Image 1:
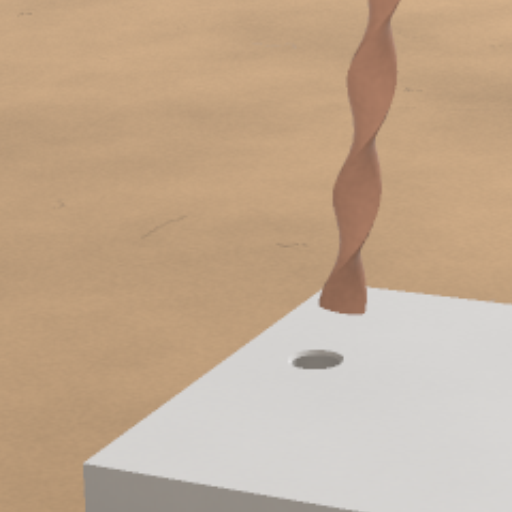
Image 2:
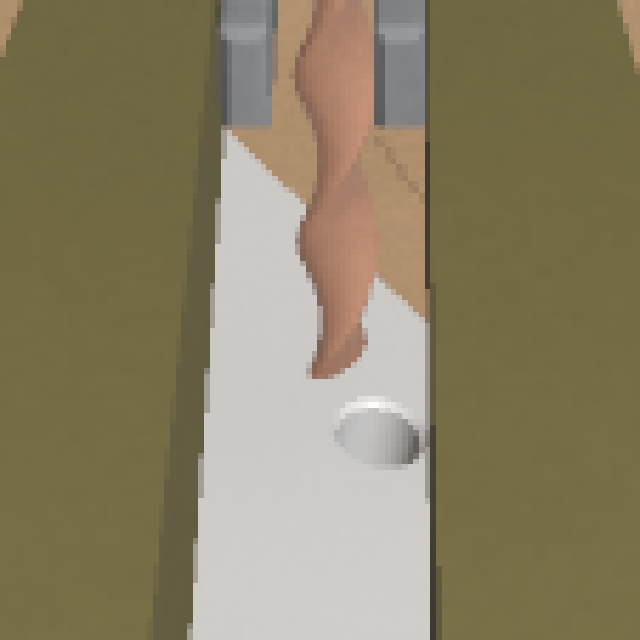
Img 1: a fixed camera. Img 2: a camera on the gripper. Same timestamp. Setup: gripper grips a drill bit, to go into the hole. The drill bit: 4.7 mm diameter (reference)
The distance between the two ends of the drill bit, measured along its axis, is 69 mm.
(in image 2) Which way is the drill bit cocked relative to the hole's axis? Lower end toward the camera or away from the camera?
Away
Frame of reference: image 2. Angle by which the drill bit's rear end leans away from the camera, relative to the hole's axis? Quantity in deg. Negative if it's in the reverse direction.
-4
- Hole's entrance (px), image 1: (315, 359)
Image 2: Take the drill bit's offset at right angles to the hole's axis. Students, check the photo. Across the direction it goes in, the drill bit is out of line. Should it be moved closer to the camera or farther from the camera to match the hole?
Farther
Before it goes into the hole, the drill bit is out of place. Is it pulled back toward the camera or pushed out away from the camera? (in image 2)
Pulled back
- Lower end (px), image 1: (341, 308)
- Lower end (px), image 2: (338, 356)
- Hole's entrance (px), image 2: (380, 433)
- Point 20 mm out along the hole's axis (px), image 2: (436, 156)
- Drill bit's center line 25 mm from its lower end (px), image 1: (373, 67)
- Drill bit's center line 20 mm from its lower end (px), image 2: (335, 77)
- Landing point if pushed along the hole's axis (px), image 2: (321, 440)
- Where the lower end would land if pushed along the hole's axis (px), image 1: (342, 367)
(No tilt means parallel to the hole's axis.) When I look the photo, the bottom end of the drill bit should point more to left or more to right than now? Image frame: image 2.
left
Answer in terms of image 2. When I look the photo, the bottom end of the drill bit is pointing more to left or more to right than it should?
right
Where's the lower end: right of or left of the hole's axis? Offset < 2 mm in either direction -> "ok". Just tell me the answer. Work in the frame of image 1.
Right
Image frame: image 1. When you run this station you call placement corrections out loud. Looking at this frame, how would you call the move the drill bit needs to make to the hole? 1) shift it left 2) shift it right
1
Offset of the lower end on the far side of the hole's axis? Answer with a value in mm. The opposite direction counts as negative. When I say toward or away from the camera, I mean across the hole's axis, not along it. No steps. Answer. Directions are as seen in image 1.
-2.5
